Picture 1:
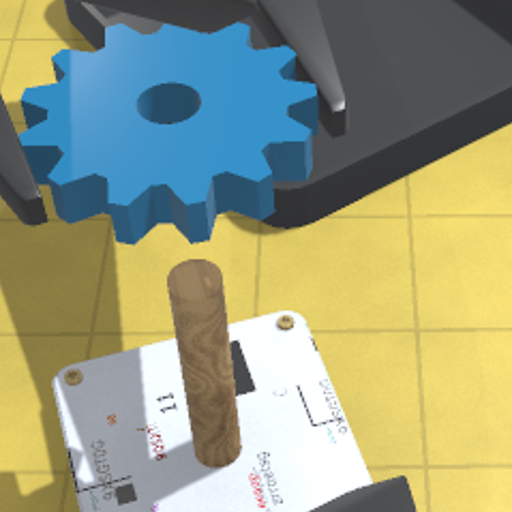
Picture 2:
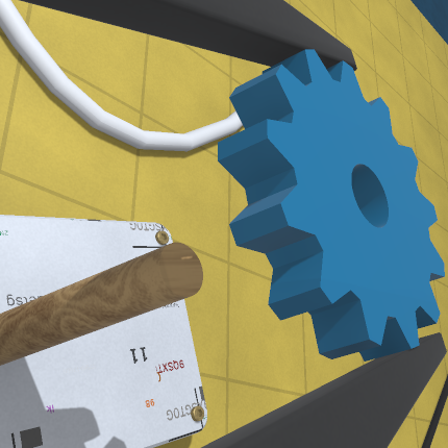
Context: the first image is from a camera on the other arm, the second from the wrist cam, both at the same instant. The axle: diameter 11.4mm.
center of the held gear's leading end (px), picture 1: [174, 142]
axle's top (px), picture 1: [194, 278]
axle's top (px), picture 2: [182, 269]
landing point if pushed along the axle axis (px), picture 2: [178, 270]
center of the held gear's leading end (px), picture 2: [326, 212]
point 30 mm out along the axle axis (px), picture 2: [301, 223]
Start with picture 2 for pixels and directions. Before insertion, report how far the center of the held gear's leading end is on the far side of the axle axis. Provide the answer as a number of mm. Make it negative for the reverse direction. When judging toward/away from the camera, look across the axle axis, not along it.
-1
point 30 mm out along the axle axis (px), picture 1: [179, 171]
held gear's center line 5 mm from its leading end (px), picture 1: [171, 121]
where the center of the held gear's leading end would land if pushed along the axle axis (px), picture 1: [192, 275]
